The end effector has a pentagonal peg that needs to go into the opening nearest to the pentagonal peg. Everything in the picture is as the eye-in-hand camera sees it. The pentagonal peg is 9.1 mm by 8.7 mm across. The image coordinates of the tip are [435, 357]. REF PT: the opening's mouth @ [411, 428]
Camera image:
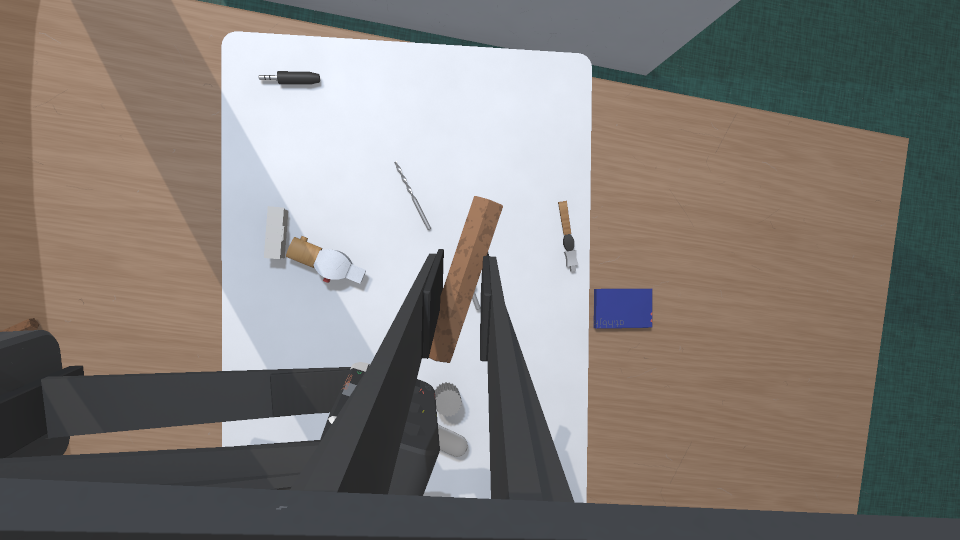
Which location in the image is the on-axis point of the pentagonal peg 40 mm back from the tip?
[478, 231]
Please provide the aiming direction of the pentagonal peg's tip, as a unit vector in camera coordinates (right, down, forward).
[-0.32, 0.95, 0.05]
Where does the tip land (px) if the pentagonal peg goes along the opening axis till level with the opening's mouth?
[411, 424]
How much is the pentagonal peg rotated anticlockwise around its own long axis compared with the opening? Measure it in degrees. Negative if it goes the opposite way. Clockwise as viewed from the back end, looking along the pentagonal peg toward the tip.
-6
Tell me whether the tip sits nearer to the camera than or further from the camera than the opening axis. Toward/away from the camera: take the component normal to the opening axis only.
Further
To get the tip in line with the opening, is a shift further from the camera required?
No
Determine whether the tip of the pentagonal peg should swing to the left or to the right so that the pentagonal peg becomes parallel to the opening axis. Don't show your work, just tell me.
Left
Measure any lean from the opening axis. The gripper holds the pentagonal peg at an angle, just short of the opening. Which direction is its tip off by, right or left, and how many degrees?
Right, 2 degrees
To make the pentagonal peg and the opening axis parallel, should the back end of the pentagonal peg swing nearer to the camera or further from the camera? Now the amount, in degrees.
Nearer, 1°
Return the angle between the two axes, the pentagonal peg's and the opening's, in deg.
2°
